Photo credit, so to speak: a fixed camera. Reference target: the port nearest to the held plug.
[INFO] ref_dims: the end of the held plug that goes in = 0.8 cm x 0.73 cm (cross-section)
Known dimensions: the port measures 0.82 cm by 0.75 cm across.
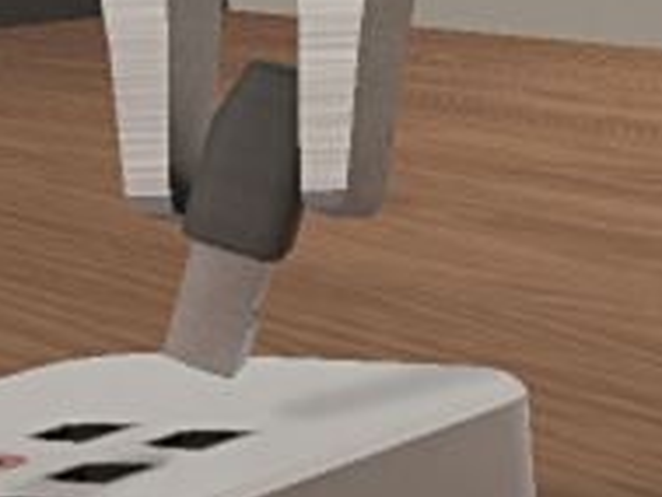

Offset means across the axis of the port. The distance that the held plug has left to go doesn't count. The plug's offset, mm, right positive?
1 mm
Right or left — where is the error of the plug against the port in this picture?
Right
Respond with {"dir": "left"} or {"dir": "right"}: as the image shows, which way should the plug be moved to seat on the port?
{"dir": "left"}
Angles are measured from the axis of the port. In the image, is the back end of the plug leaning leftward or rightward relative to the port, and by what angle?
Rightward, 20°
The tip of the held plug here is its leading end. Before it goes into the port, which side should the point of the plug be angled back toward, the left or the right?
It should be angled back toward the right.
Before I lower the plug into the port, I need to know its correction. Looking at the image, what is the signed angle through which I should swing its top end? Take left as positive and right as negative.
20°
